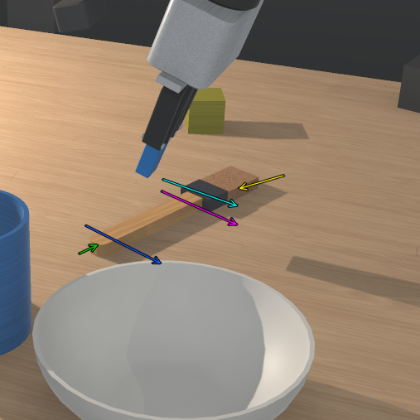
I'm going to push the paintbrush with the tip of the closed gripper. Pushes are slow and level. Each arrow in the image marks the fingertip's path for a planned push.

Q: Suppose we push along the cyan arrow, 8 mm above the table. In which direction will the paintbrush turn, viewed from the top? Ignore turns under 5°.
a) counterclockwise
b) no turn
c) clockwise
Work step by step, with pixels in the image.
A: The push goes from (163, 179) to (236, 205).
In the image, it goes mostly right.
The center of mass is at (185, 205).
The push's line passes above the center of mass.
Pushing right, above the center of mass, turns it clockwise.
Answer: c
